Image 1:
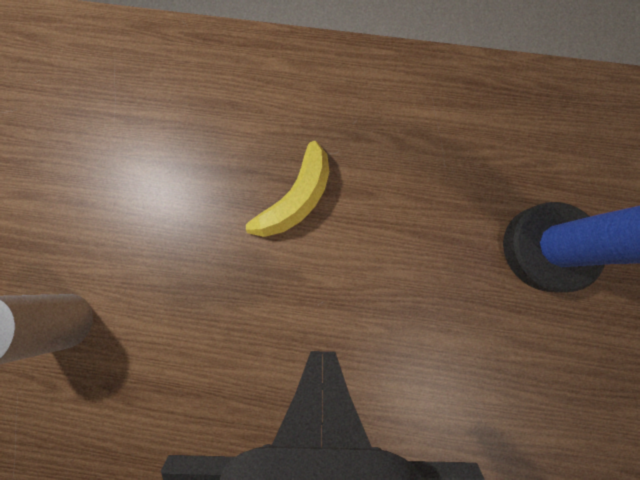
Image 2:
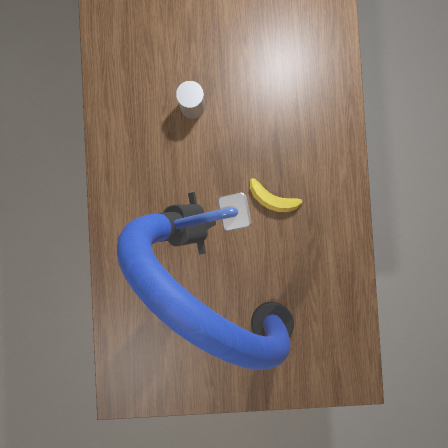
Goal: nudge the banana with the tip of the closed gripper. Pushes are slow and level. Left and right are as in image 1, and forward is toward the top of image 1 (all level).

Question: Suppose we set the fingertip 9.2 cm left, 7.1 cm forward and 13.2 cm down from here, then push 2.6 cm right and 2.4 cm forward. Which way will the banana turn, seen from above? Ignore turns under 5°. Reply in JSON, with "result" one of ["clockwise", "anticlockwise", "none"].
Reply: {"result": "none"}
